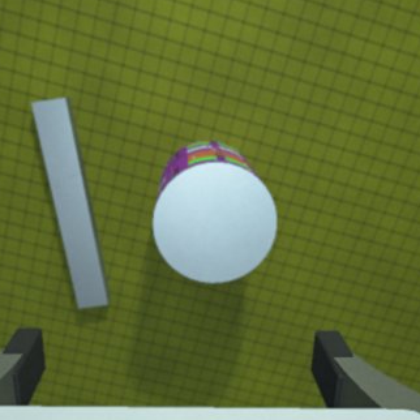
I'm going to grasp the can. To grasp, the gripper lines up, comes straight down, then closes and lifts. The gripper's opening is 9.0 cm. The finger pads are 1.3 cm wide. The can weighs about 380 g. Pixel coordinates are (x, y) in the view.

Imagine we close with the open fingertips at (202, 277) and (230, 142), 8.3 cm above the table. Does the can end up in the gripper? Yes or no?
Yes
